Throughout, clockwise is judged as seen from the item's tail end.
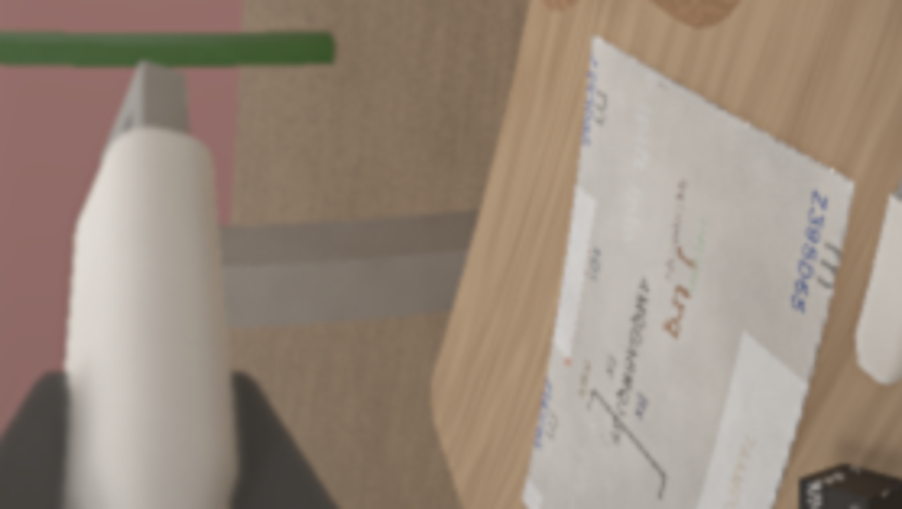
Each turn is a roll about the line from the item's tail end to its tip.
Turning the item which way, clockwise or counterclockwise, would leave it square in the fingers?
Counterclockwise
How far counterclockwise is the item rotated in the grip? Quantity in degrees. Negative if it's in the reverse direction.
-18
